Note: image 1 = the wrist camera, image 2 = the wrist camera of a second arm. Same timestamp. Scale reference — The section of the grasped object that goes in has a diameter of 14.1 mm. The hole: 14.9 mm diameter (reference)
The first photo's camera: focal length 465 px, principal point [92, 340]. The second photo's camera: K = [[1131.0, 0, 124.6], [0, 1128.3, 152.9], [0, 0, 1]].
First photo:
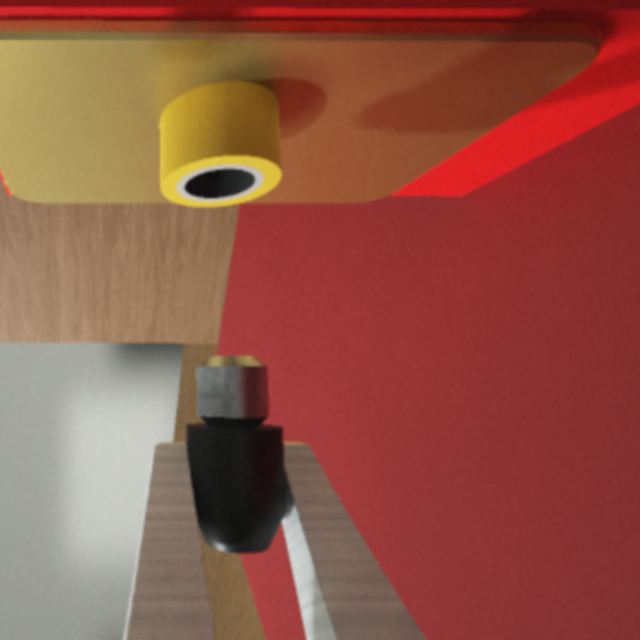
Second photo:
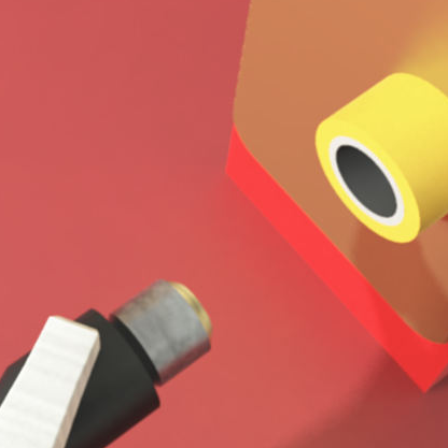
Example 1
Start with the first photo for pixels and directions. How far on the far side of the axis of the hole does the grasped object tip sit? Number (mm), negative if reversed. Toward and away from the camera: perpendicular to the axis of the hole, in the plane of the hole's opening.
+0.5
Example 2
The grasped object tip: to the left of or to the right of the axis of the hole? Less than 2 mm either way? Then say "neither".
neither
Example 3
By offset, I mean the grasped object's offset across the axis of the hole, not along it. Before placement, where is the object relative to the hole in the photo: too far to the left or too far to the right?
It's too far to the right.
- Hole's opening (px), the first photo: [219, 184]
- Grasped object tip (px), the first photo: [231, 357]
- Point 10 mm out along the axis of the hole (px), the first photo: [220, 229]
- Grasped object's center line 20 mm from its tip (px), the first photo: [233, 456]
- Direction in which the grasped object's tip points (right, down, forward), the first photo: [0.00, -0.99, 0.10]
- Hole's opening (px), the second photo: [365, 181]
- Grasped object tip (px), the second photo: [193, 307]
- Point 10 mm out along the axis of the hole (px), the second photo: [321, 213]
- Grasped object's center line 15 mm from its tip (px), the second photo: [118, 361]
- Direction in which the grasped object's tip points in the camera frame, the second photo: [0.80, -0.53, 0.29]
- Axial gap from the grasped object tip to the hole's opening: 37.1 mm
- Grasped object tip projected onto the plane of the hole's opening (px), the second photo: [363, 184]
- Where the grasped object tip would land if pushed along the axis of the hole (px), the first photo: [225, 184]
